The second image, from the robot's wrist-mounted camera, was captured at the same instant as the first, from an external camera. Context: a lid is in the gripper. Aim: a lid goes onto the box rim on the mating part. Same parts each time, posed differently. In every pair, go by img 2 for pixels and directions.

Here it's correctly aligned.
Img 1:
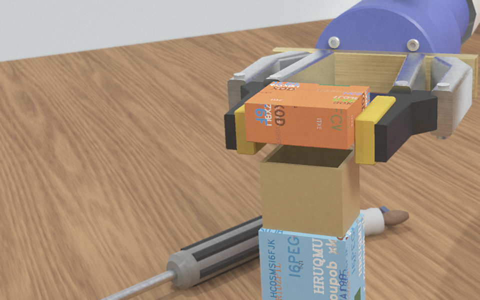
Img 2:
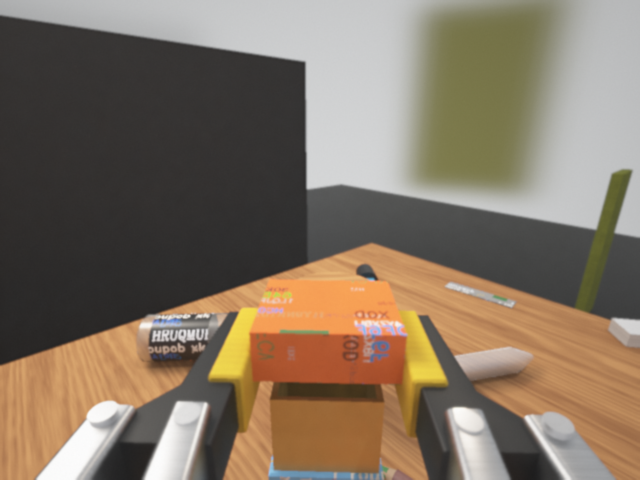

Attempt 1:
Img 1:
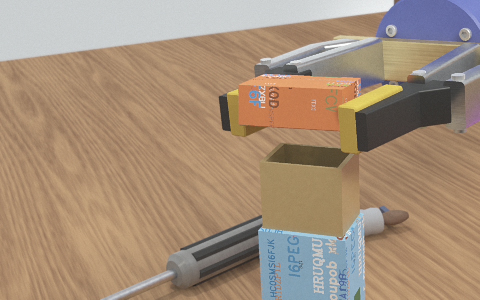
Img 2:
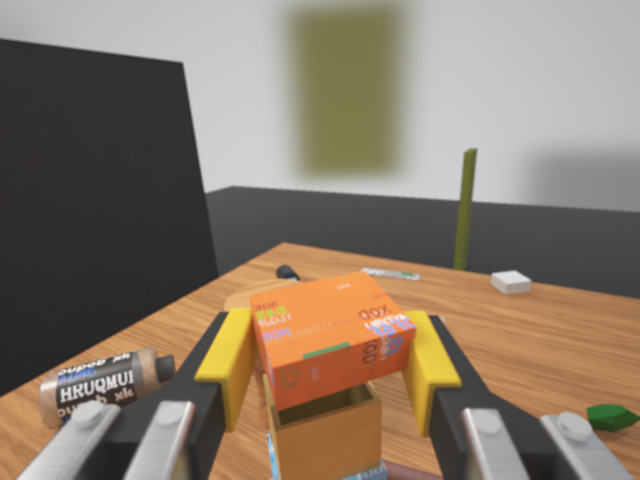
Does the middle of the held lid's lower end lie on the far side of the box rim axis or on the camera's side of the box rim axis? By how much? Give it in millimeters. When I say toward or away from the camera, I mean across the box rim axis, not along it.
0 mm

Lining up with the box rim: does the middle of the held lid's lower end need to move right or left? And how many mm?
3 mm left

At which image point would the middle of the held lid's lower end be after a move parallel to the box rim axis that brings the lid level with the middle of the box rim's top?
(329, 385)

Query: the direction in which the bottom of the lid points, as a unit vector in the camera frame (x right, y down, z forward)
[0.01, 0.90, 0.44]

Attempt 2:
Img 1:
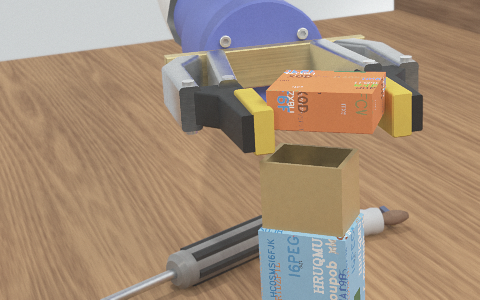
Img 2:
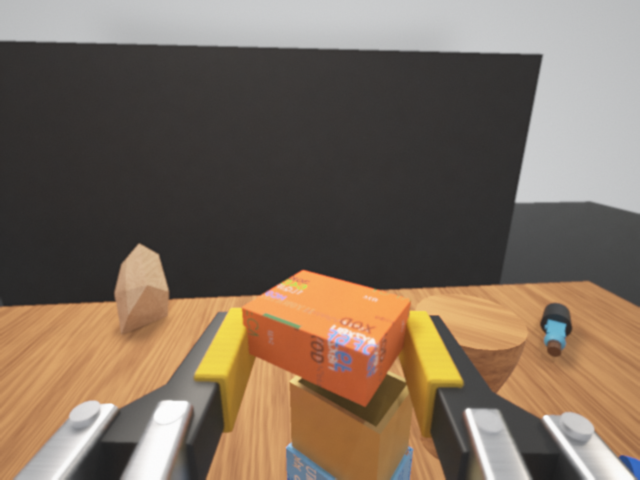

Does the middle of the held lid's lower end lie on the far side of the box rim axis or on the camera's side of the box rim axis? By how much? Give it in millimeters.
1 mm to the camera's side

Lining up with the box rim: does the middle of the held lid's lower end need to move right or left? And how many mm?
7 mm right

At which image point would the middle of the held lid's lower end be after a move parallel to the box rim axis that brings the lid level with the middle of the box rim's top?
(327, 382)

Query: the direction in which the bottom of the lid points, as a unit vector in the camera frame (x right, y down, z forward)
[0.00, 0.95, 0.32]
